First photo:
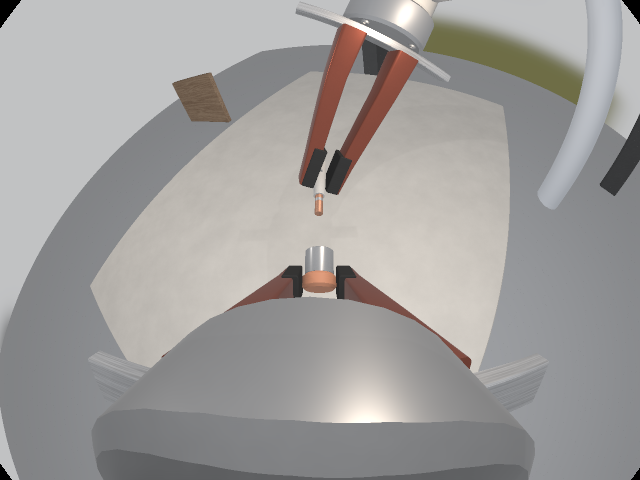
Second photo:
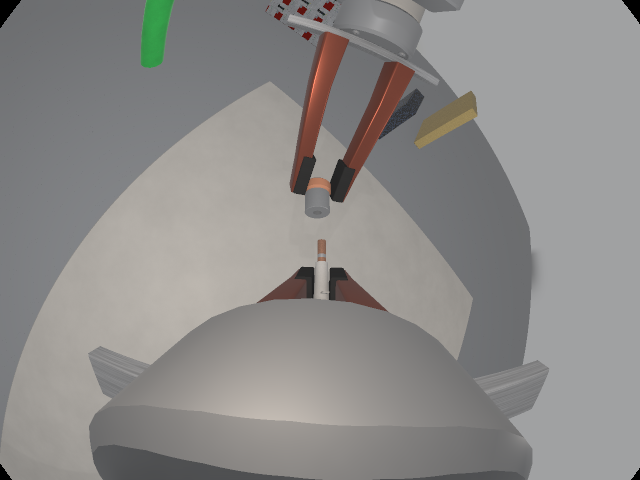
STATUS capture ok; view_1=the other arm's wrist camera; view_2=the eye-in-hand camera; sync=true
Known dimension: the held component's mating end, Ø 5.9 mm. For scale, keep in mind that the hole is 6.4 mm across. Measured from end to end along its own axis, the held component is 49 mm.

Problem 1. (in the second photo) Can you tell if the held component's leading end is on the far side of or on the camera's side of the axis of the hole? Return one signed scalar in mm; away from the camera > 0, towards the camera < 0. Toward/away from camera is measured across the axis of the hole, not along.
-6.4
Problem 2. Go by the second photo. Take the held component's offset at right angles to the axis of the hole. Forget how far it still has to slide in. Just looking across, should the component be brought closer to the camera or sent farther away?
farther away
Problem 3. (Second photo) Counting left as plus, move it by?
3.0 mm
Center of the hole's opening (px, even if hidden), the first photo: [319, 251]
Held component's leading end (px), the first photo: [318, 213]
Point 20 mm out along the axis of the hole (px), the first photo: [319, 225]
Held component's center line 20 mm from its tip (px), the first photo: [319, 191]
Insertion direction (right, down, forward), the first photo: [0.00, 0.91, -0.41]
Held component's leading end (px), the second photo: [321, 240]
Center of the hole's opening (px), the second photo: [317, 212]
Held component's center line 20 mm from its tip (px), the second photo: [321, 269]
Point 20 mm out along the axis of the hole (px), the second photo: [317, 237]
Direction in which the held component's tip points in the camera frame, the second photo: [0.01, -0.94, 0.35]
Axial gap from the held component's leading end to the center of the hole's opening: 25.6 mm
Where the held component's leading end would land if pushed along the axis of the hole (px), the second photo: [321, 208]
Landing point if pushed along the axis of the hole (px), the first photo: [318, 247]
